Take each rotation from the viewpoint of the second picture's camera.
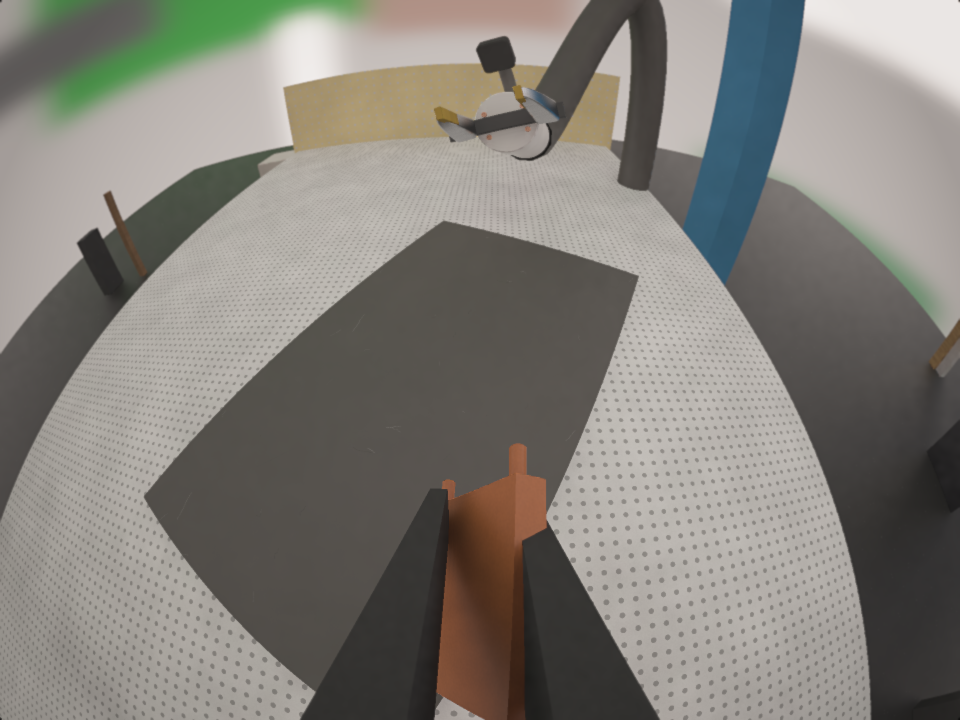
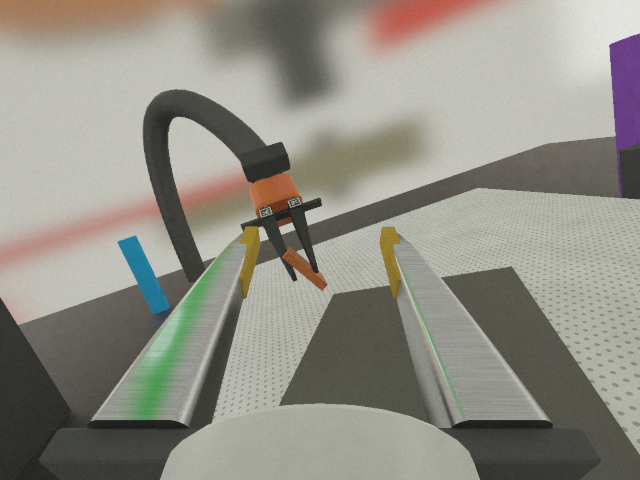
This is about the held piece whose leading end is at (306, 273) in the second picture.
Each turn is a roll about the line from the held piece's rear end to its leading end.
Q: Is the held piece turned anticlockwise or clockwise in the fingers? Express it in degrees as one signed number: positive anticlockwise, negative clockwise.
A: 30
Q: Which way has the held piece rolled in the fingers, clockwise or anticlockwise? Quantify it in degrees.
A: 30 degrees anticlockwise
